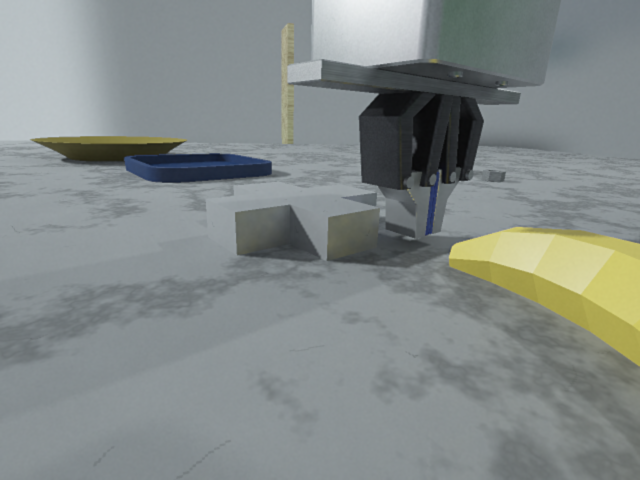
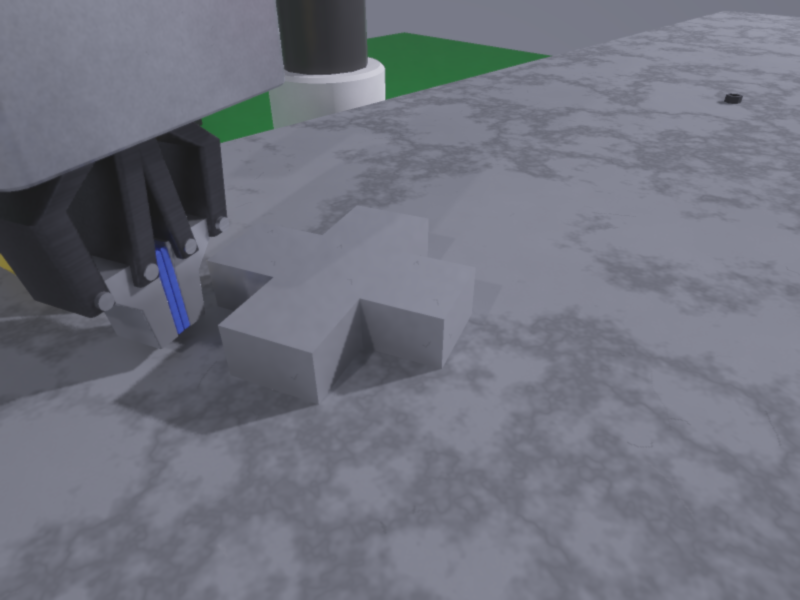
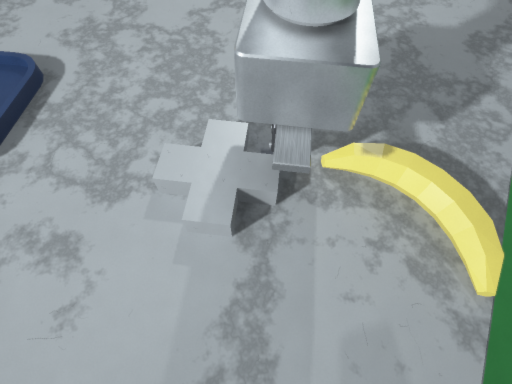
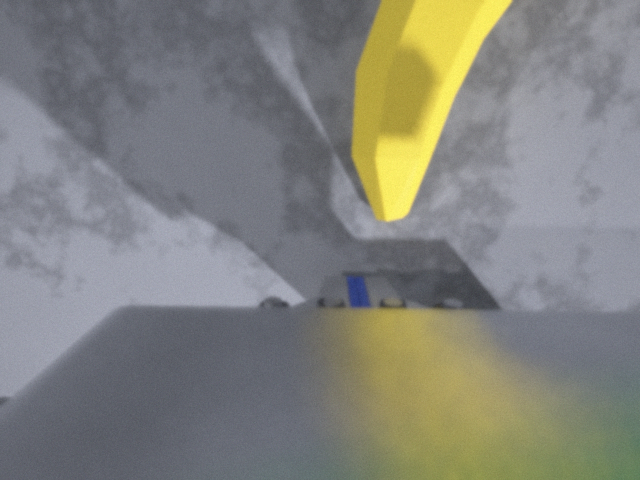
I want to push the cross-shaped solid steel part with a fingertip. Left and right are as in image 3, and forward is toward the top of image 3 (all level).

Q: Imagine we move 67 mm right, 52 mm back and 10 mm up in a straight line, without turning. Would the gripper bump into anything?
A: Yes.
